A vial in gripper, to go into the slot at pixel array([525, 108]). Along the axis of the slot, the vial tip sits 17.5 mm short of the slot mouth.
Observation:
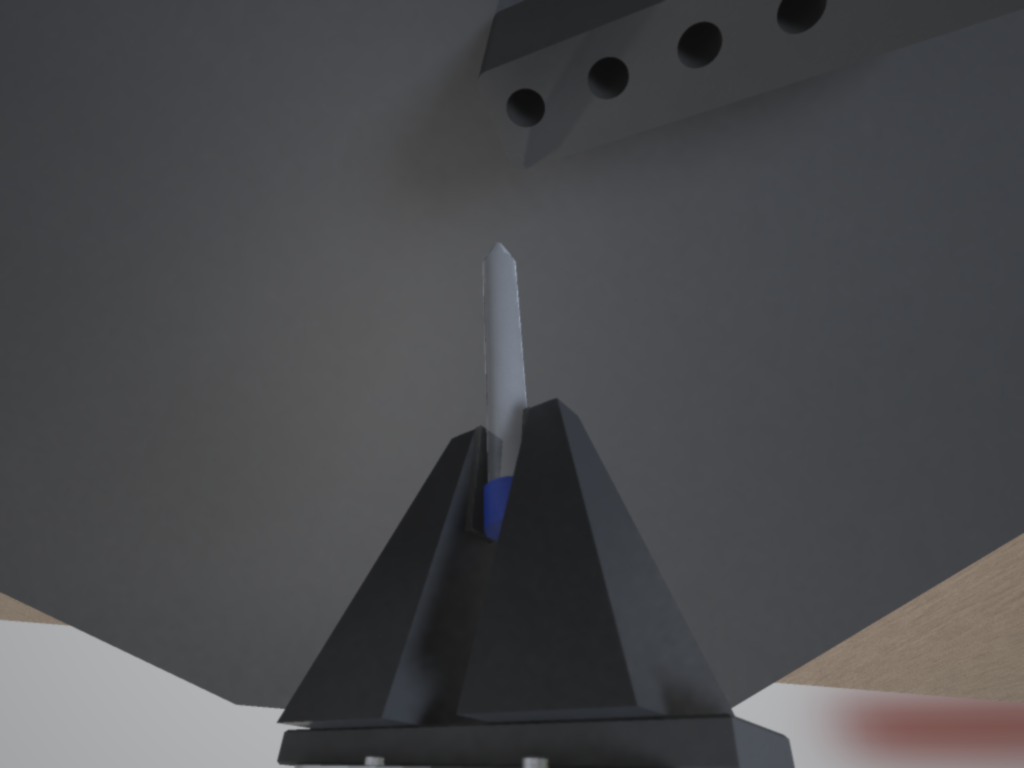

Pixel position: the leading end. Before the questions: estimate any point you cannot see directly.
[498, 245]
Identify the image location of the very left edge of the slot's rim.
[506, 105]
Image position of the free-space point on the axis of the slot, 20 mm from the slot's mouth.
[521, 145]
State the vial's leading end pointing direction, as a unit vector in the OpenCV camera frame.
[-0.05, -0.79, 0.61]
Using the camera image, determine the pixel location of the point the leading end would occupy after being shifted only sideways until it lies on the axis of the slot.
[521, 140]
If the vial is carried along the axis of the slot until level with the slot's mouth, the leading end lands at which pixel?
[502, 212]
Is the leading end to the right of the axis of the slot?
no
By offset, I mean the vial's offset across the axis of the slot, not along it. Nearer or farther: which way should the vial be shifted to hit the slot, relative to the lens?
Nearer
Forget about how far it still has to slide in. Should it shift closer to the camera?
Yes
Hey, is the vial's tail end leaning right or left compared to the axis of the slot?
right
